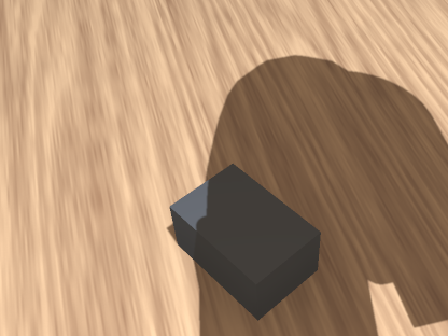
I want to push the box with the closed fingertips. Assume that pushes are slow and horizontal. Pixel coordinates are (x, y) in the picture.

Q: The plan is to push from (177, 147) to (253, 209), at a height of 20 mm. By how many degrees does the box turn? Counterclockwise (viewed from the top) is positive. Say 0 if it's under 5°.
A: -22
